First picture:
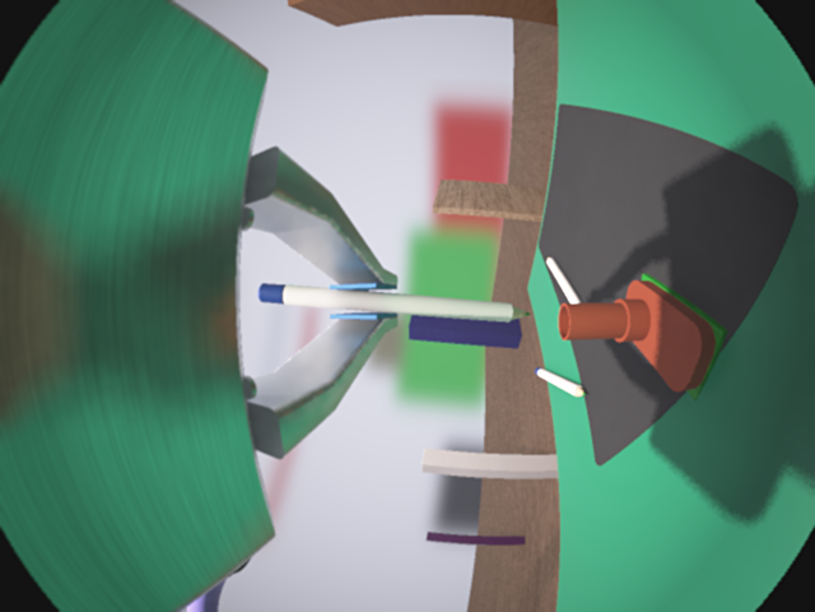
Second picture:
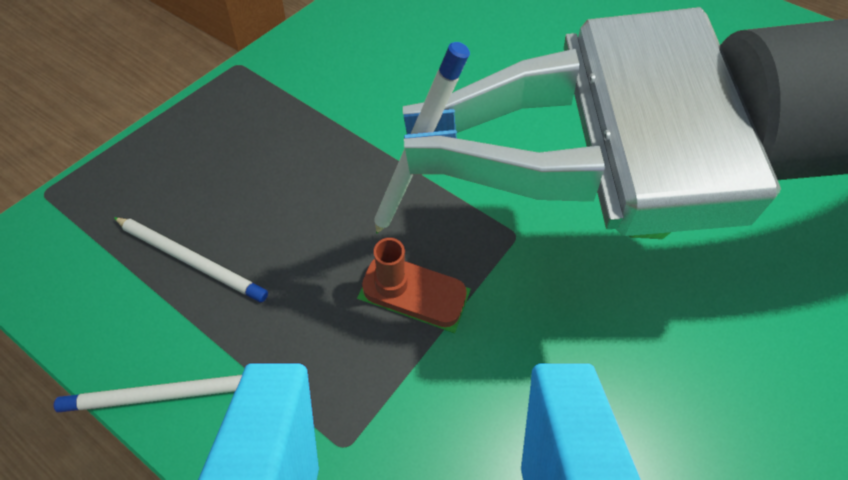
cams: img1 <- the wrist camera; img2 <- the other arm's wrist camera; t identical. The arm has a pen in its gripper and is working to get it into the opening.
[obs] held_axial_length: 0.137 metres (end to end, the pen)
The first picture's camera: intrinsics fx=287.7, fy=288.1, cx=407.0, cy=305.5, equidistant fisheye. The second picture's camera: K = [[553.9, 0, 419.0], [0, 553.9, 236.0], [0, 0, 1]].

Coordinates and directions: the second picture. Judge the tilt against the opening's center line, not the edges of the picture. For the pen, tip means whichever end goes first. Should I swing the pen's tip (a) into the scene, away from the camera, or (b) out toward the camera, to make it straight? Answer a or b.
a

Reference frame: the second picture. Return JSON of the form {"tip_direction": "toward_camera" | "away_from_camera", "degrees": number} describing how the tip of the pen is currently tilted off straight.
{"tip_direction": "toward_camera", "degrees": 4}

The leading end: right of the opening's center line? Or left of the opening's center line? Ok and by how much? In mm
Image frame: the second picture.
left, 6.6 mm

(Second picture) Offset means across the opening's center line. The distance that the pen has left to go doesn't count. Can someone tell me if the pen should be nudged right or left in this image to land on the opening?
It should be nudged right.

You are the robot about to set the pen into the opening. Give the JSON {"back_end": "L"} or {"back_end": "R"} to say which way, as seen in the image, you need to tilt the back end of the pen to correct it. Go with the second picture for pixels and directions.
{"back_end": "L"}

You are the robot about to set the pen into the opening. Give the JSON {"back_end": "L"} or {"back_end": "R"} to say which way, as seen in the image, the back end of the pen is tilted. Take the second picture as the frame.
{"back_end": "R"}

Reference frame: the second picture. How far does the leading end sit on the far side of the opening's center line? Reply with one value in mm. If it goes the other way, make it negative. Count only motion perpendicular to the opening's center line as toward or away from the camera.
4.2

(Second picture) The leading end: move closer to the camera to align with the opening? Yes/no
yes

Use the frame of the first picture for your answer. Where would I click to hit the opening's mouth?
(563, 321)

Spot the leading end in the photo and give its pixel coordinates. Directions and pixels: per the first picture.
(529, 314)

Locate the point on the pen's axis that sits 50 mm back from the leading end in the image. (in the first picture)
(438, 306)

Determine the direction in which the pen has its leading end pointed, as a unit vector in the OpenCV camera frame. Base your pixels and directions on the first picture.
[0.99, 0.08, 0.10]

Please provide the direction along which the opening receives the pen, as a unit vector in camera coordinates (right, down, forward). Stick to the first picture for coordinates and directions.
[0.98, -0.01, -0.20]

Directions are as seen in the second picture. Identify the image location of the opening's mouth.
(389, 251)

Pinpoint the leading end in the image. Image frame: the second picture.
(376, 233)

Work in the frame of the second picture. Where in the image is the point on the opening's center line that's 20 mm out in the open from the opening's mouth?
(388, 236)

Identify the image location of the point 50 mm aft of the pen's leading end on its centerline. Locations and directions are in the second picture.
(400, 181)

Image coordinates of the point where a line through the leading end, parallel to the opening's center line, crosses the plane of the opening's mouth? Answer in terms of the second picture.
(378, 246)

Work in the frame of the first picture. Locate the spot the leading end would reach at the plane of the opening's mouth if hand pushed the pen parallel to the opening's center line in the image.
(559, 313)

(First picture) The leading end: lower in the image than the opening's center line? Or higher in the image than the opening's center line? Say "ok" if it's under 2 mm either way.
higher

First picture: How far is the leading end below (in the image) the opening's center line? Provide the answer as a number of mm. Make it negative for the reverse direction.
-4.2

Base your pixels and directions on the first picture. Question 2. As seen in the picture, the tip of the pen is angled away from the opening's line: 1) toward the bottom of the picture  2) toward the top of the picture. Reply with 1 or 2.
1

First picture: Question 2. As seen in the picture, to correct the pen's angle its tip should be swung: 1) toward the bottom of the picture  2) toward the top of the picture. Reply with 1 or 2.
2
